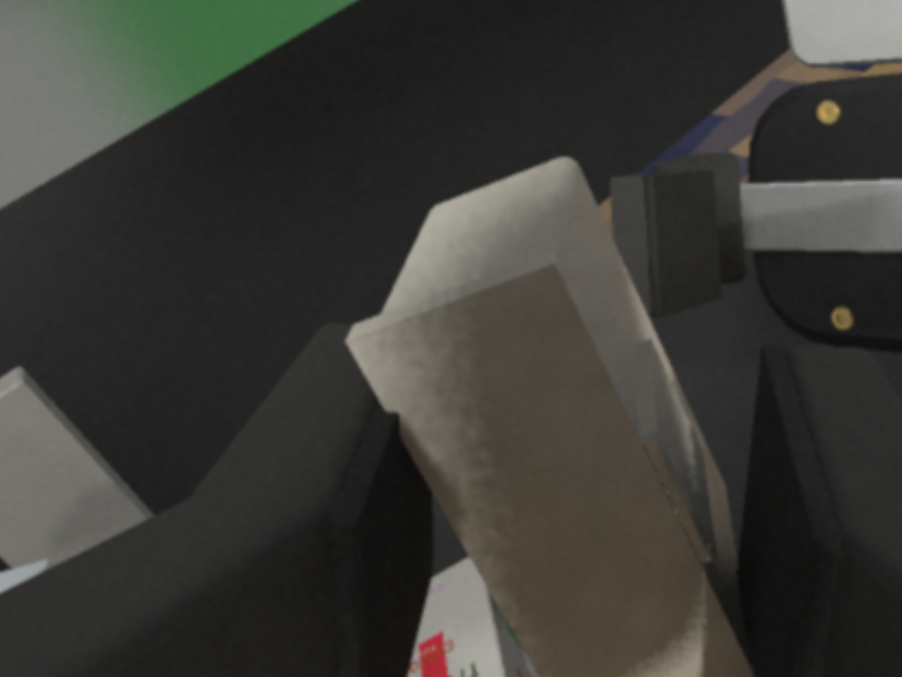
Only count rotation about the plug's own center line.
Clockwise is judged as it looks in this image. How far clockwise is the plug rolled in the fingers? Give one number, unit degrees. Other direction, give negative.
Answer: -25
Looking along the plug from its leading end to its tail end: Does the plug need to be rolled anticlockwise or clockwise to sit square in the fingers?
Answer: Anticlockwise
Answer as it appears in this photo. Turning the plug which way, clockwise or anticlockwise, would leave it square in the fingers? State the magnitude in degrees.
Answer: 25° clockwise
